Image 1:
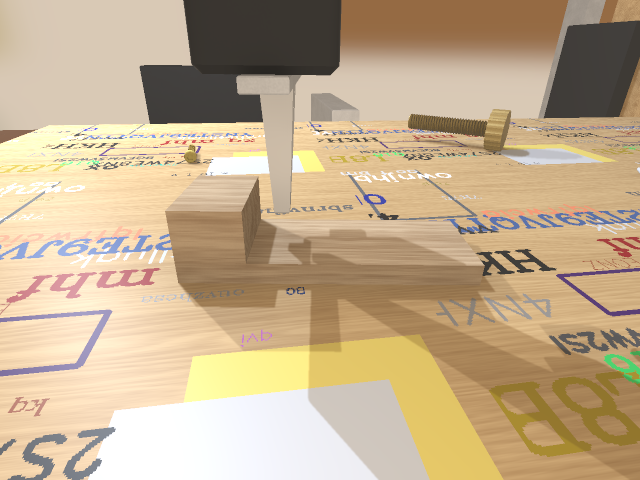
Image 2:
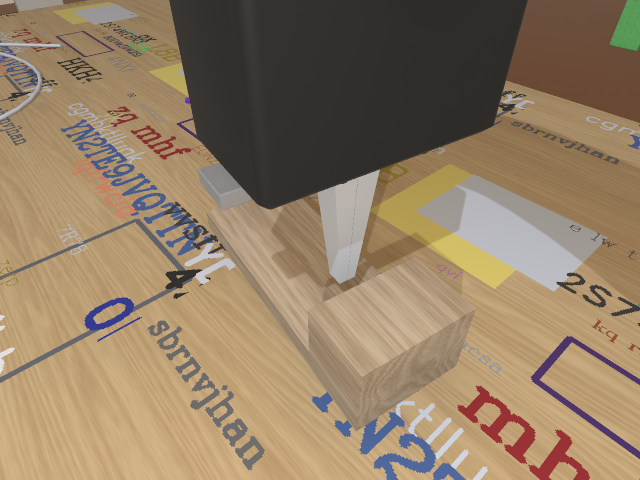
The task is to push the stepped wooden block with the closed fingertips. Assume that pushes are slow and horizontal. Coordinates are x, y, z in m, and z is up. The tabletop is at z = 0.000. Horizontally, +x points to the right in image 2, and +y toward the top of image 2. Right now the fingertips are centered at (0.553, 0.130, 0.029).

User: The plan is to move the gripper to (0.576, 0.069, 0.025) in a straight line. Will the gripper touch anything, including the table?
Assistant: Yes.
